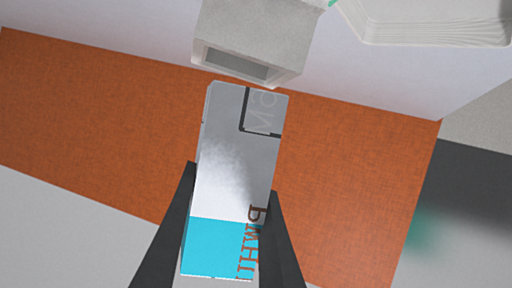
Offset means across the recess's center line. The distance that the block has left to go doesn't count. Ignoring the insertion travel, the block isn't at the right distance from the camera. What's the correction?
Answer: Move it farther from the camera.
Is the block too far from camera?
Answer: No
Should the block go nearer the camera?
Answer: No
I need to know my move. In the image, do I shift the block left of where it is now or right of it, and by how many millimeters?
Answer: Left of it, 6 mm
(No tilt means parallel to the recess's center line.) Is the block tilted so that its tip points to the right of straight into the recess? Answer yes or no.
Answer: no
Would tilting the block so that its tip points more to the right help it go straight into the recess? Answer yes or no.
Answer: yes
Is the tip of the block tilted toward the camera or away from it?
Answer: toward
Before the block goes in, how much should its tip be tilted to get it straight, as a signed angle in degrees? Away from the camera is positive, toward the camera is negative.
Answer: +4.3°
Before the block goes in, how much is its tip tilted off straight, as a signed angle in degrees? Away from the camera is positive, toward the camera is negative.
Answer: -4.3°
